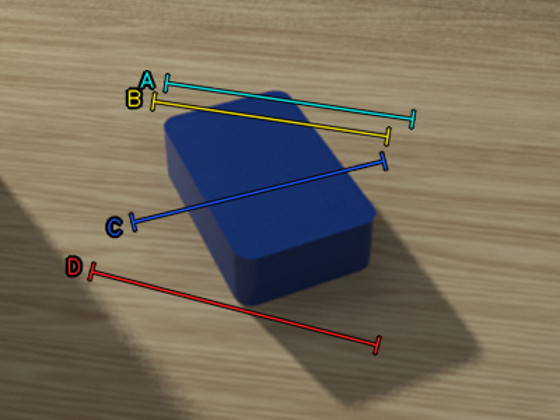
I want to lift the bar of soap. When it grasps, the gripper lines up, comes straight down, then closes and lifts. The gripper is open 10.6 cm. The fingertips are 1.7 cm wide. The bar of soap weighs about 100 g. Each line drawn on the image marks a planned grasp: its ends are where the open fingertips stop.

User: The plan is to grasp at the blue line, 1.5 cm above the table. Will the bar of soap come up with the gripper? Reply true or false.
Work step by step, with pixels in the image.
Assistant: Open fingertips: (133, 222) and (383, 161)
Way in: clear.
The fingers overlap it by 1.1 cm from their tips.
Width at the pads: 5.7 cm
Once gripped, the pads press on it head-on.
Weight: about 100 g
Center of mass: (264, 190), 0.2 cm horizontally from the middle of where it's gripped
The pads can hold that.
Answer: true
